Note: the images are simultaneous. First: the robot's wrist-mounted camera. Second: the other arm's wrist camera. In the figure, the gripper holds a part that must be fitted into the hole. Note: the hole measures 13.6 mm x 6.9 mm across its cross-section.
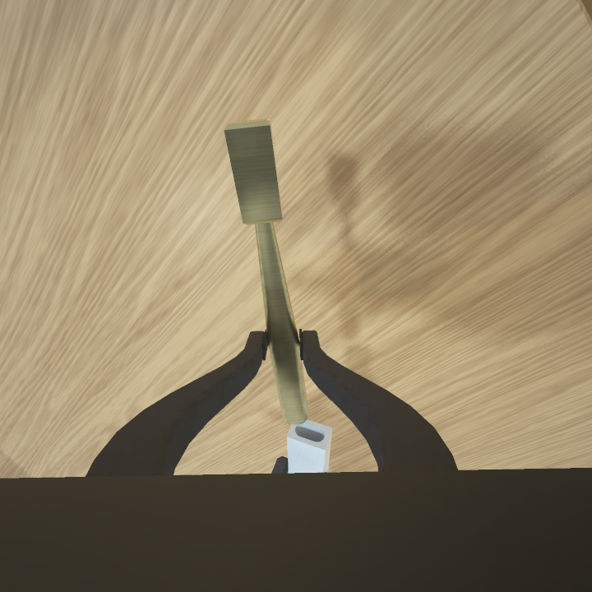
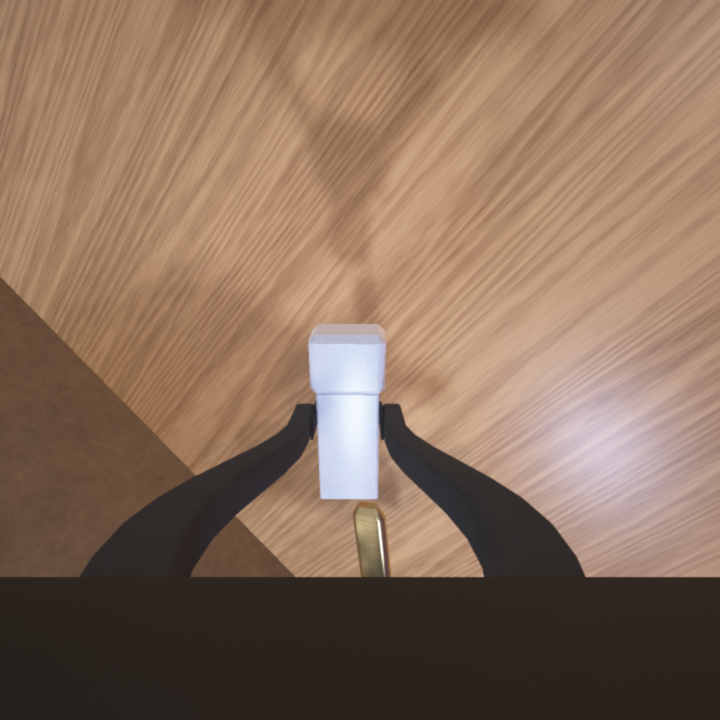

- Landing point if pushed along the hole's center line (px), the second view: (367, 489)
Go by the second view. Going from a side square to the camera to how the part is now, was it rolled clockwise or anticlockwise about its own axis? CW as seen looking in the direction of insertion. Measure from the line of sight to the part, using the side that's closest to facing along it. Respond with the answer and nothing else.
Anticlockwise
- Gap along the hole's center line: 6.3 mm
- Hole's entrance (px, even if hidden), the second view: (349, 487)
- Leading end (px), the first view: (296, 421)
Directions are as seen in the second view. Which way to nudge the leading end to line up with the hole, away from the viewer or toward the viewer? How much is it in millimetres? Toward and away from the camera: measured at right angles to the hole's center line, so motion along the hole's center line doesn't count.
0.9 mm away
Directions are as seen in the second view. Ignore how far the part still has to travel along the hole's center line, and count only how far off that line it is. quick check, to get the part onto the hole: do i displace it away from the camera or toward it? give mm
away from the camera, 0.9 mm
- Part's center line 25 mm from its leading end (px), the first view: (290, 384)
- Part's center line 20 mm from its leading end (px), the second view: (373, 552)
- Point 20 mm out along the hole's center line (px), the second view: (350, 535)
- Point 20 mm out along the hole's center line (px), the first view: (310, 405)
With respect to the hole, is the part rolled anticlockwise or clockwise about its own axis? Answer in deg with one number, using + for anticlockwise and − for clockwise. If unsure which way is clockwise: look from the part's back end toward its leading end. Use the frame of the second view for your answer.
22
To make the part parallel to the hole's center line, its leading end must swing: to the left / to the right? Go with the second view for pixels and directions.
Right
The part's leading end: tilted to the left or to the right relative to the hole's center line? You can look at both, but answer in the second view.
Left
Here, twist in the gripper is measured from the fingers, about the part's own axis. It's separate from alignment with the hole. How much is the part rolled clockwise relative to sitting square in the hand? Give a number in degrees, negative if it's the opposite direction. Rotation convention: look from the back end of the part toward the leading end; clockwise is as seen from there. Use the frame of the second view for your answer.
0
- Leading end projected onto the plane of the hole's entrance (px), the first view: (296, 429)
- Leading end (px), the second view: (367, 505)
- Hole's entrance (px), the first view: (309, 432)
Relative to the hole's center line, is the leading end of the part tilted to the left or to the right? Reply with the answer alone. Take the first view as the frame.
Right
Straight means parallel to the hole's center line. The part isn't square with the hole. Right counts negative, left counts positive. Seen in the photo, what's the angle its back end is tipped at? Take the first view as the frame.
5°
